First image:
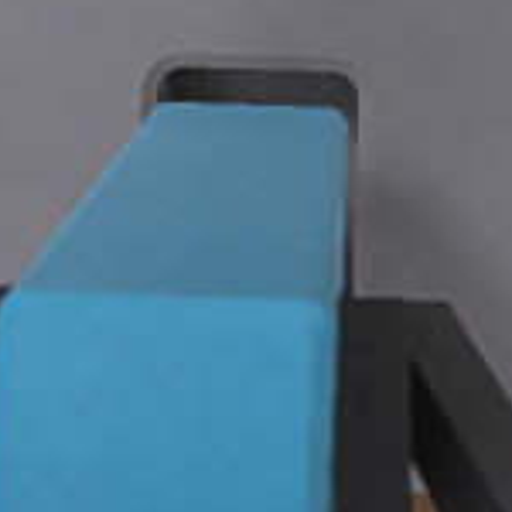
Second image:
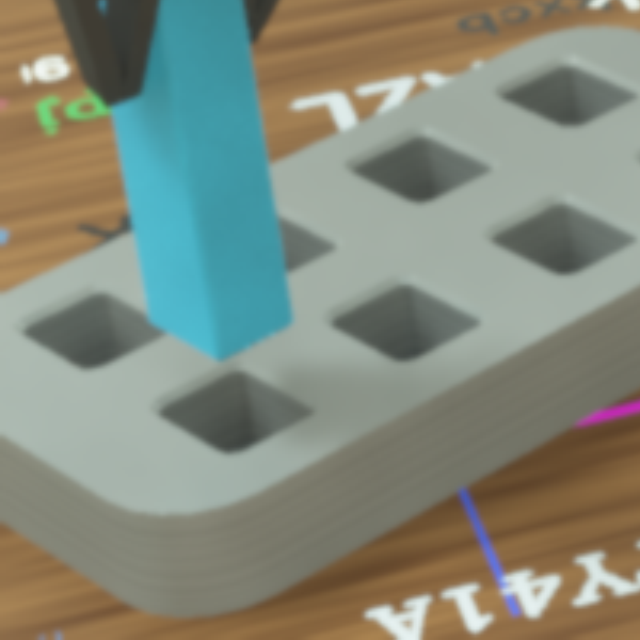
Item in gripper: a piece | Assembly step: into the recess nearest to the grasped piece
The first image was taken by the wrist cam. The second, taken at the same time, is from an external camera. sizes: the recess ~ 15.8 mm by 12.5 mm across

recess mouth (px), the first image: (253, 201)
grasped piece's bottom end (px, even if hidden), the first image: (245, 233)
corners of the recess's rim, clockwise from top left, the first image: (157, 67), (359, 74), (351, 336), (146, 329)
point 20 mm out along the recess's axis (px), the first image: (237, 257)
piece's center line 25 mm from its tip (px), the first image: (218, 321)
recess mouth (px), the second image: (234, 405)
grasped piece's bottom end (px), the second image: (222, 325)
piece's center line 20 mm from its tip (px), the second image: (197, 176)
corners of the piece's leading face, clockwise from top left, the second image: (154, 324), (223, 289), (290, 326), (221, 362)
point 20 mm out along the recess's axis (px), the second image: (210, 259)
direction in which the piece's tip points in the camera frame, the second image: [0.06, 0.90, 0.43]
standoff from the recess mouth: 11 mm
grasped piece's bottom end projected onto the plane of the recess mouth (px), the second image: (235, 406)
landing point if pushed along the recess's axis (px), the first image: (253, 203)
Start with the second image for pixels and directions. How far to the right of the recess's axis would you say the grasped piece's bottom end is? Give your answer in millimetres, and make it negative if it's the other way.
0
